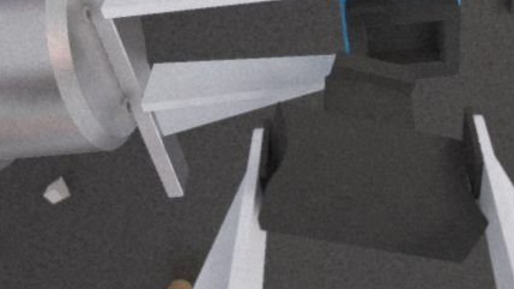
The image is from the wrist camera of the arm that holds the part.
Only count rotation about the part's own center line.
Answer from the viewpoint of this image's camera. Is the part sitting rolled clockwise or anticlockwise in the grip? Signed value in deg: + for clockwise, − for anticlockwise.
20

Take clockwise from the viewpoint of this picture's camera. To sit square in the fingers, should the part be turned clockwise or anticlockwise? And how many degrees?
20° anticlockwise

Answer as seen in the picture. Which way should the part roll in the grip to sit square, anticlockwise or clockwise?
anticlockwise
